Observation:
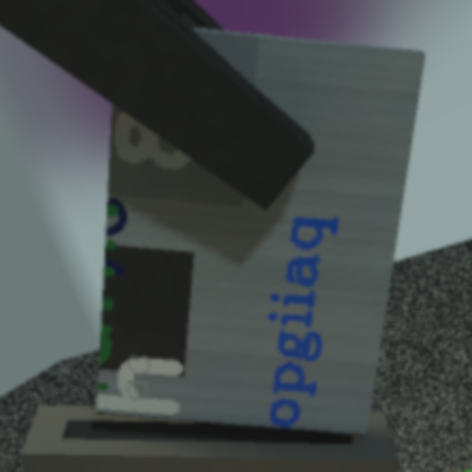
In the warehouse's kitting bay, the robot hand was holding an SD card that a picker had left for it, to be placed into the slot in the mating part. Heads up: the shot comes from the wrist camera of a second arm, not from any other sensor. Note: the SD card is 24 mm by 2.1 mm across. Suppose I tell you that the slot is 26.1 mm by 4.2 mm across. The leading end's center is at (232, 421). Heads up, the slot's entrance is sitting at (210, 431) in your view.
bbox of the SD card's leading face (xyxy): [96, 406, 366, 435]
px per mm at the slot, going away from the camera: 4.6
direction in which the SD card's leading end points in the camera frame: [-0.09, 0.91, 0.41]
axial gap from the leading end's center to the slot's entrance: 1.0 mm
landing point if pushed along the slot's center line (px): (231, 431)
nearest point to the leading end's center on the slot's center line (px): (210, 421)
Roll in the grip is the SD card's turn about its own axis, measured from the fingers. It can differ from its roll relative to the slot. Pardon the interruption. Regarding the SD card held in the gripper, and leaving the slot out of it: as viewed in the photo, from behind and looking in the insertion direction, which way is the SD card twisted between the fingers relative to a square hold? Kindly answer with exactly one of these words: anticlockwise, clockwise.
anticlockwise
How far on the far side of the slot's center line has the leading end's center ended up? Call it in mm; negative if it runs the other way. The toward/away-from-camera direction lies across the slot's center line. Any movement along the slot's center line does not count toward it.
0.1
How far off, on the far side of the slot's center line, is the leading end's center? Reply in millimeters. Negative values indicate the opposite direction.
0.1
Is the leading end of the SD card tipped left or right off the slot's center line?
left
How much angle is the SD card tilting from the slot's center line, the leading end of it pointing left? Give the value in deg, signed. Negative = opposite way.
4
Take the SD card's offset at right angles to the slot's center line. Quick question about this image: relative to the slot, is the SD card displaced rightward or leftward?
It's displaced rightward.
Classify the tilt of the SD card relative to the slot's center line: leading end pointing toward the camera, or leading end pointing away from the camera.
toward
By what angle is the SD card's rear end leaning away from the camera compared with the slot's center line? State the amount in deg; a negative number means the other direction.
3
